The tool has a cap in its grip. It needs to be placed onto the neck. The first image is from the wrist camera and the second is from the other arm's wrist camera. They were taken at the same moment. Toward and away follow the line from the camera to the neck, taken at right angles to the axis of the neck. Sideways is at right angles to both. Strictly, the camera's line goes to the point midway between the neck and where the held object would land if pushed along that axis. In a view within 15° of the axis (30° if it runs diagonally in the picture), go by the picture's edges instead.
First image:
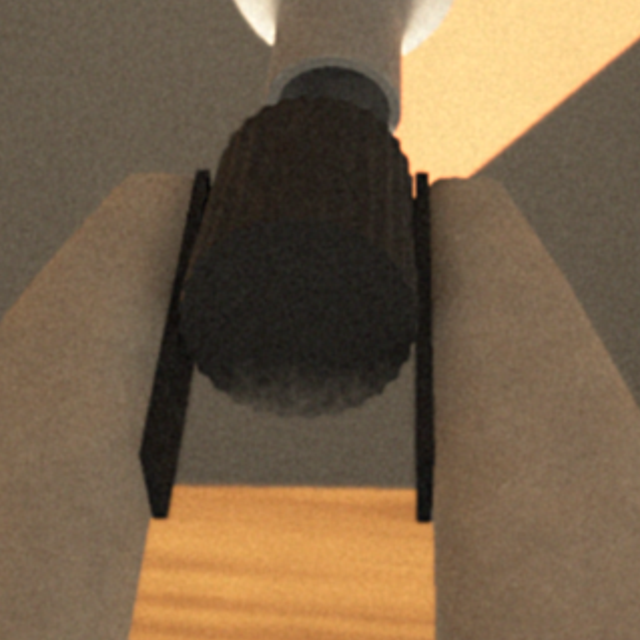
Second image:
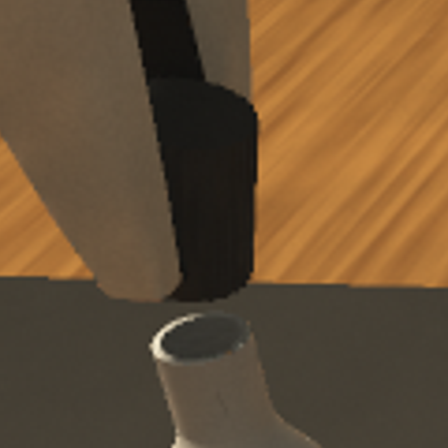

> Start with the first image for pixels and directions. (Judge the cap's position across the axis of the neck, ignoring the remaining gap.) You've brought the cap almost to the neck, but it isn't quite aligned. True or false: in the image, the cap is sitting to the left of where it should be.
True

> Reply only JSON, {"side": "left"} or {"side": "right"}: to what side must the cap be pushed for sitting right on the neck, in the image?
{"side": "right"}

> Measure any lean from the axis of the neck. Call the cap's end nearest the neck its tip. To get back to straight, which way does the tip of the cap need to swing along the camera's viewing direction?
Toward the camera

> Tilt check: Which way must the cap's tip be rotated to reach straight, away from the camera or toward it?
The tip must be rotated 16° toward the camera.
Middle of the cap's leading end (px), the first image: (315, 184)
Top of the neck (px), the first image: (333, 111)
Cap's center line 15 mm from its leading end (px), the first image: (305, 265)
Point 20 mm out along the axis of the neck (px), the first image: (322, 253)
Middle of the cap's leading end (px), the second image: (184, 264)
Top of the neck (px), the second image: (201, 336)
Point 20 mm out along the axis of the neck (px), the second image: (164, 208)
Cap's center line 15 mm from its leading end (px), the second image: (185, 169)
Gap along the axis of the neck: 10.9 mm
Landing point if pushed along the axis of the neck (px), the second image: (203, 332)
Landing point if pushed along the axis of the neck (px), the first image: (321, 111)

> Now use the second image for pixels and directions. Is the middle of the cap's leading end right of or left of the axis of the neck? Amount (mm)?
Right, 0.5 mm
